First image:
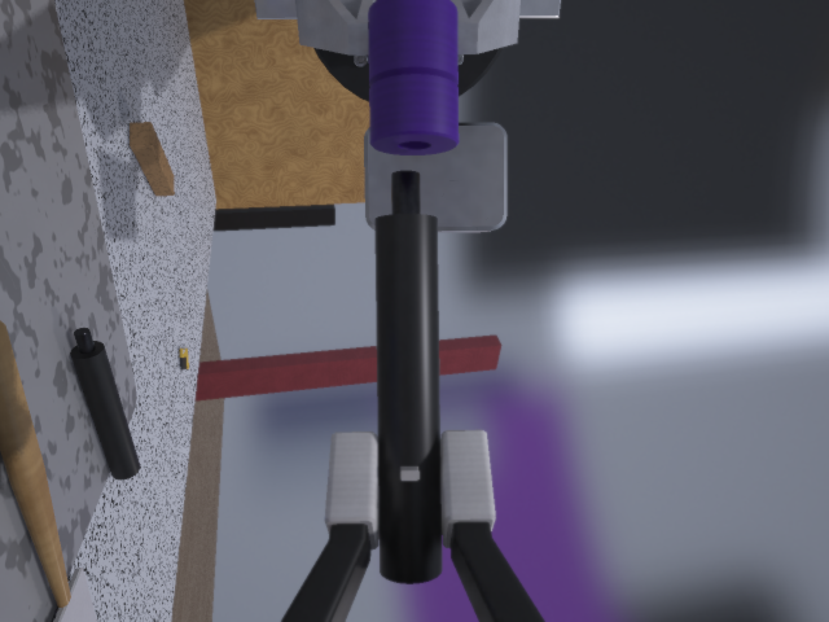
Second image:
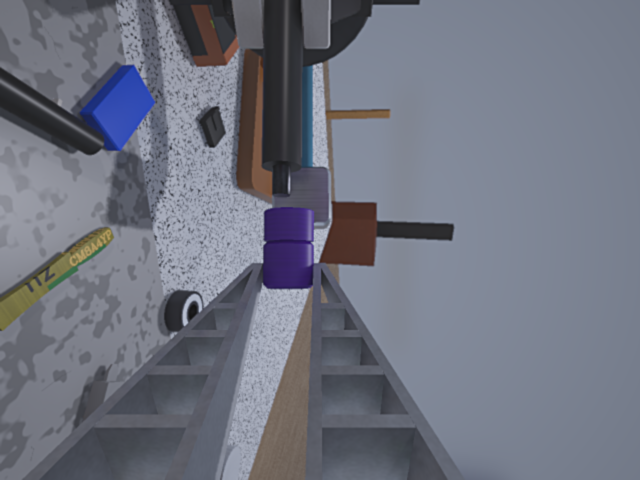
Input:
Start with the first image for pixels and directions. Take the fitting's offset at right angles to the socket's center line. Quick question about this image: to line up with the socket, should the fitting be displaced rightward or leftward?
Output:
It should be displaced rightward.
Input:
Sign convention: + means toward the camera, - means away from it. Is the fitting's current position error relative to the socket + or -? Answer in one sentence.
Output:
The error is -.
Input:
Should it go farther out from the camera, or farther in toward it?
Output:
Farther in toward the camera, 7 mm.
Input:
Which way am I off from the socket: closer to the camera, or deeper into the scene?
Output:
Deeper into the scene.
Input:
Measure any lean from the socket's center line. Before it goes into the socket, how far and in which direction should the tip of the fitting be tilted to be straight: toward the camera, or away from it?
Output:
2° toward the camera
